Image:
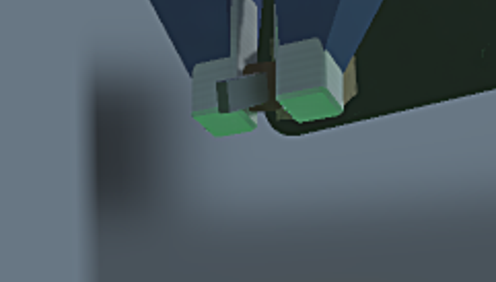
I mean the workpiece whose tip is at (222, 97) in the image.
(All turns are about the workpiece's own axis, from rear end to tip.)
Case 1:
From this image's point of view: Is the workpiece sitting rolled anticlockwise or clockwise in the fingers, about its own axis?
clockwise
